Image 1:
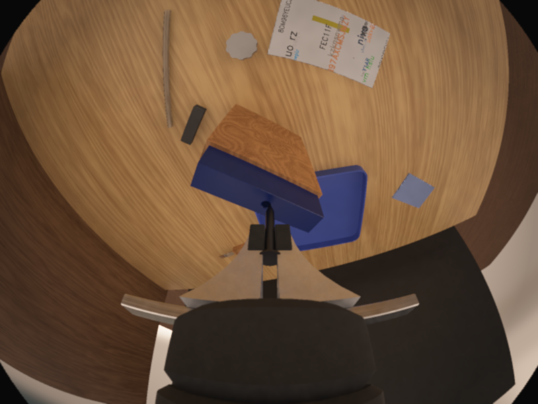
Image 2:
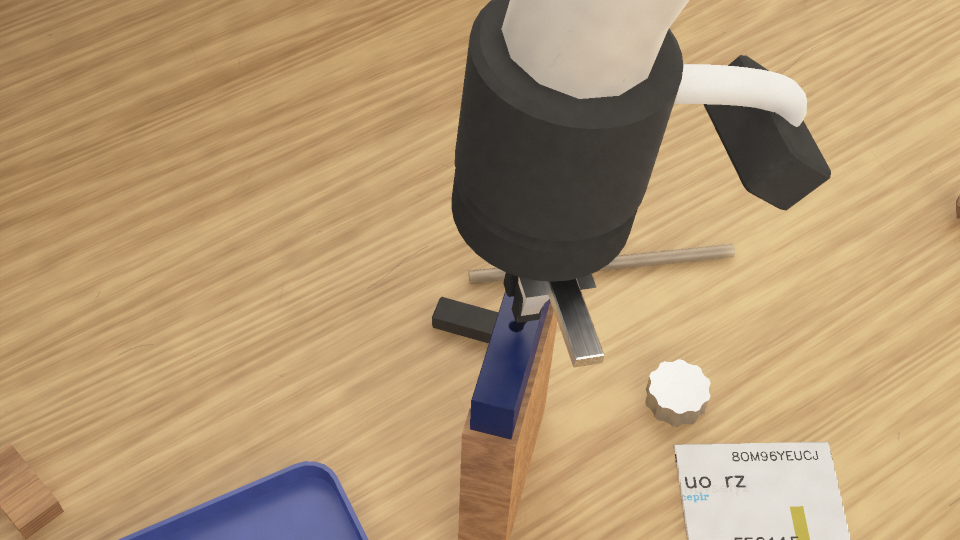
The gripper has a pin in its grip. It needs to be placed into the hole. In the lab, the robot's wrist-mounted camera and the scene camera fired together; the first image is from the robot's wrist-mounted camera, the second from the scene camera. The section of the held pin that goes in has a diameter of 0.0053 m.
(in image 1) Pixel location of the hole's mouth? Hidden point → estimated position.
[265, 204]
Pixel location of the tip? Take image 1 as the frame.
[269, 204]
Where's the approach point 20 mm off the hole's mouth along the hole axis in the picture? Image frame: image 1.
[265, 228]
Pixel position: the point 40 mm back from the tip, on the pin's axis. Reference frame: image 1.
[269, 253]
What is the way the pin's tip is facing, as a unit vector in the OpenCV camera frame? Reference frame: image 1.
[0.00, -0.61, 0.79]
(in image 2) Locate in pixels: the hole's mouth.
[516, 325]
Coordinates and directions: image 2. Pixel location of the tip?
[518, 330]
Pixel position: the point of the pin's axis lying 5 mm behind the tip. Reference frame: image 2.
[520, 323]
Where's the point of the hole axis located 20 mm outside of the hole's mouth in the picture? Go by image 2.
[518, 299]
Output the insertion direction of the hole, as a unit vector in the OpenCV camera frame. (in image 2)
[-0.03, 0.59, 0.81]
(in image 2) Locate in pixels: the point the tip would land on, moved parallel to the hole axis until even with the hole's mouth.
[518, 330]
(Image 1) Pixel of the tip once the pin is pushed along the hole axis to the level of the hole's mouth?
[269, 204]
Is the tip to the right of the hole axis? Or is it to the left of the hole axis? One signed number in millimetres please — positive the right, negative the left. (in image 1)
2.7
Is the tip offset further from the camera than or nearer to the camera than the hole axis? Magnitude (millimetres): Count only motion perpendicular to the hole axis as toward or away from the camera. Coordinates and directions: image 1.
nearer, 0.4 mm
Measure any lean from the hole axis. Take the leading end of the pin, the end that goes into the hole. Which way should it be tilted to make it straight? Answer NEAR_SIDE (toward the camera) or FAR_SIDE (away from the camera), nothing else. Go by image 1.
NEAR_SIDE
